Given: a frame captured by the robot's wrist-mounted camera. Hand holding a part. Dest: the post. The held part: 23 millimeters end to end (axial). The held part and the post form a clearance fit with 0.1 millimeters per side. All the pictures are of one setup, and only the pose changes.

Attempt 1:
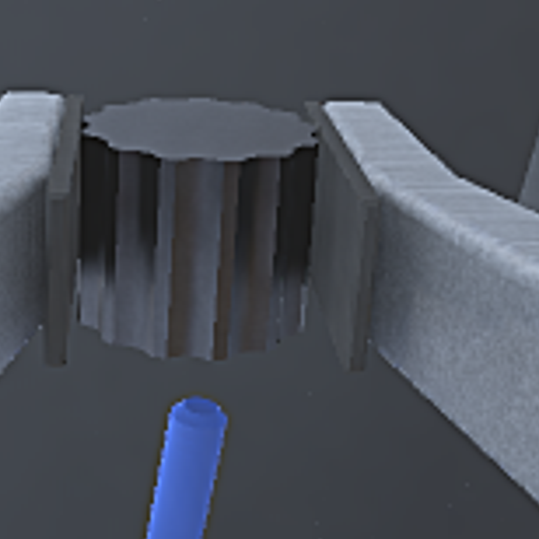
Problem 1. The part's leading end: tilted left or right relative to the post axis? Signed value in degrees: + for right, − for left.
6.1
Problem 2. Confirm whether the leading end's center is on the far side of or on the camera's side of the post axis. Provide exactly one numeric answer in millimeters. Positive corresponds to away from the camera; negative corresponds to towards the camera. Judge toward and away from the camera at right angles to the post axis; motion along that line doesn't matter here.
1
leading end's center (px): [190, 310]
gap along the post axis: 12 mm

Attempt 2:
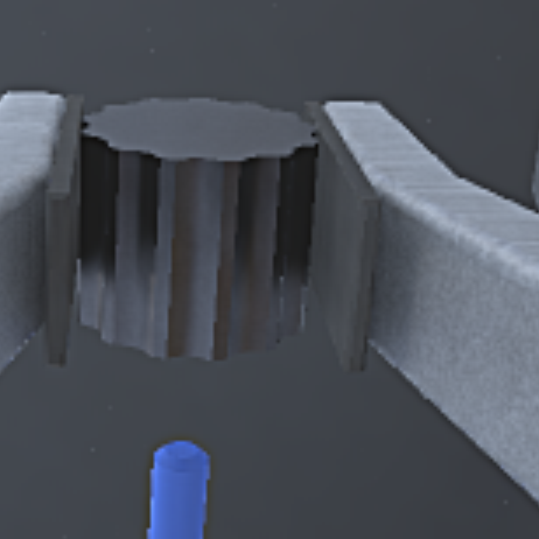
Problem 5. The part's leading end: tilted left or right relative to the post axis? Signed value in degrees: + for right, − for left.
0.0
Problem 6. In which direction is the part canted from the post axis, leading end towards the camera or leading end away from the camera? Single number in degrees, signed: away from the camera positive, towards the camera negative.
0.0
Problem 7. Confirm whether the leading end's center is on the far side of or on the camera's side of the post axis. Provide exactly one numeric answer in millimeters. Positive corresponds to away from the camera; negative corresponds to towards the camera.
0
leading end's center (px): [190, 310]
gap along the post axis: 20 mm

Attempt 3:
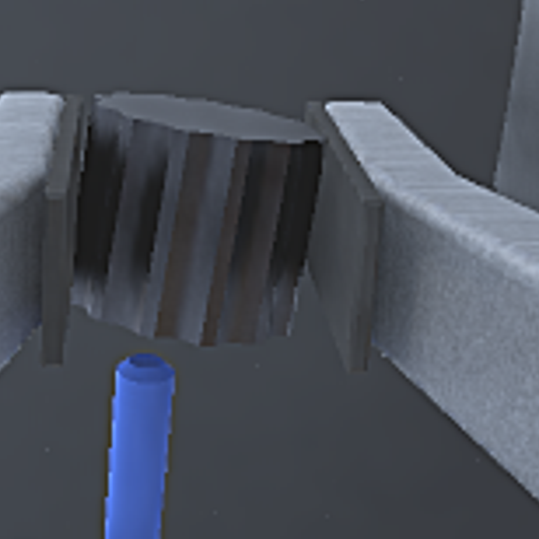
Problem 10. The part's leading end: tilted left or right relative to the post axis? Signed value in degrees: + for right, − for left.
-5.3
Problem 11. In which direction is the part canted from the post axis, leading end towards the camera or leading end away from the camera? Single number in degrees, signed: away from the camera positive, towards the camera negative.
-5.1
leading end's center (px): [178, 305]
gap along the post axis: 8 mm

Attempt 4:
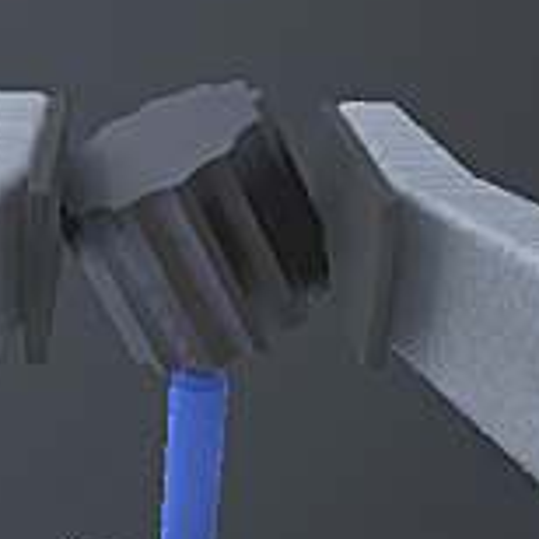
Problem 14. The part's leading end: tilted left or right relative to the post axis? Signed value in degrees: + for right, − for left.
26.7
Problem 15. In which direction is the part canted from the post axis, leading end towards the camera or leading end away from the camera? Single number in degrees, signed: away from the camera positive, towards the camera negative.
9.4
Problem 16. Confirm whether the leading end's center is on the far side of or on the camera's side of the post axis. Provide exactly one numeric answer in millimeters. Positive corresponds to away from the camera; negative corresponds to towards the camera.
1
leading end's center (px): [232, 300]
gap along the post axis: 9 mm

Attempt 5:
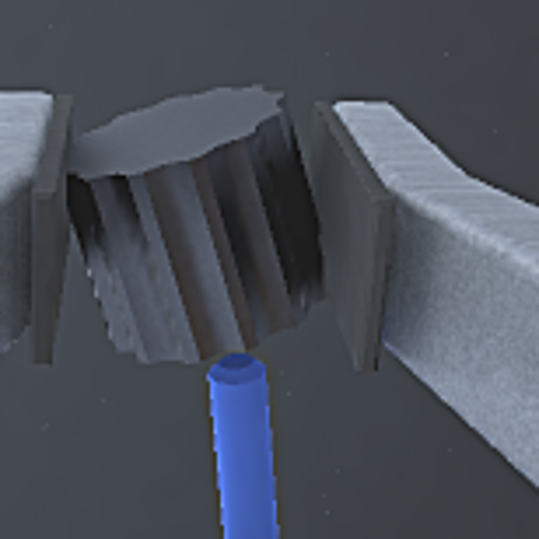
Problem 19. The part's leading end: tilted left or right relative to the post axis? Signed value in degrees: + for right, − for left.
10.1
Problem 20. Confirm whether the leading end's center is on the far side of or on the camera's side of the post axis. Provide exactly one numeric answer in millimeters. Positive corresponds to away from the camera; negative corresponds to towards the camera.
1
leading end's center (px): [221, 305]
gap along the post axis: 7 mm

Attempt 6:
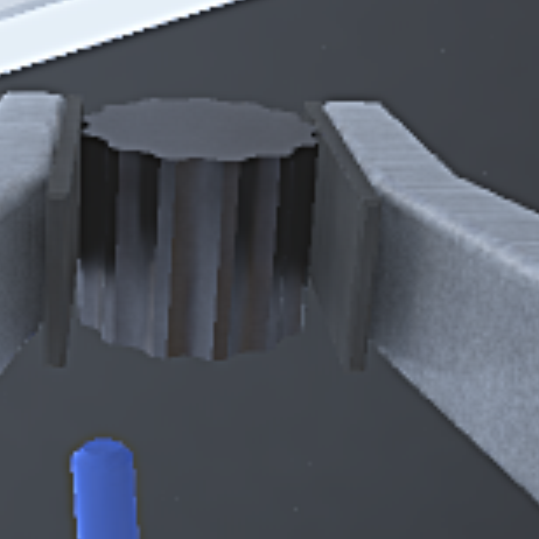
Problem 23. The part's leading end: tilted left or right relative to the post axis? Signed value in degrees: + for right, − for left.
-5.4
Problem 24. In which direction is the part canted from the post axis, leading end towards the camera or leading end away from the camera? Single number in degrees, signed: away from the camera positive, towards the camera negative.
5.6
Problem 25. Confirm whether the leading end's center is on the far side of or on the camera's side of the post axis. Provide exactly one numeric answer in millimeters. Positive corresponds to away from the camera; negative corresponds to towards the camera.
12
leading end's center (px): [190, 310]
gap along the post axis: 12 mm

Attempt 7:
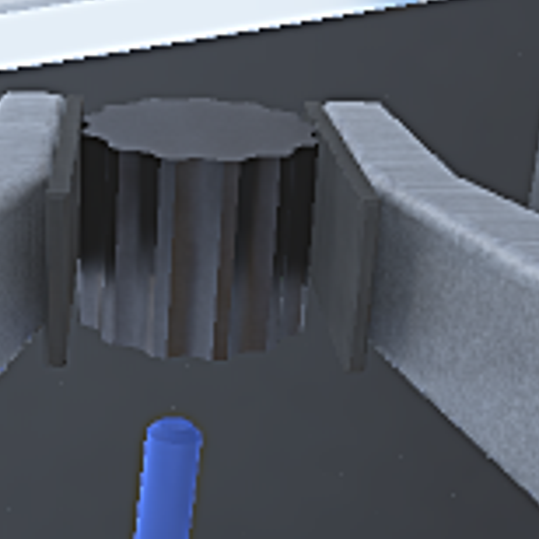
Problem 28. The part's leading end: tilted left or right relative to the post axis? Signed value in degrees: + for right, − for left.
2.6
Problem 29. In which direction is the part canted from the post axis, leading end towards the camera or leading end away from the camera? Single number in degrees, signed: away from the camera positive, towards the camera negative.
7.1
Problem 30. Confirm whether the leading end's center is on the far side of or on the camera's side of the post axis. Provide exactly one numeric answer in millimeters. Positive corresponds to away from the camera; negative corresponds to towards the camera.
-5
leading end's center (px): [190, 310]
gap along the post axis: 17 mm

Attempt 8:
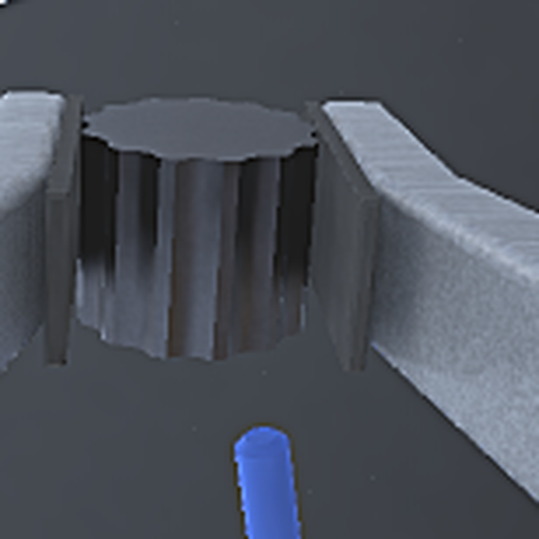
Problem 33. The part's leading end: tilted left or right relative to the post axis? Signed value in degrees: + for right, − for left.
-11.2
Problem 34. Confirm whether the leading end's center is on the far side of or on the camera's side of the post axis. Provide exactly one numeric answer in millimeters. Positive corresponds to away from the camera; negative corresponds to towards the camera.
-4
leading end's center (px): [190, 310]
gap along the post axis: 21 mm
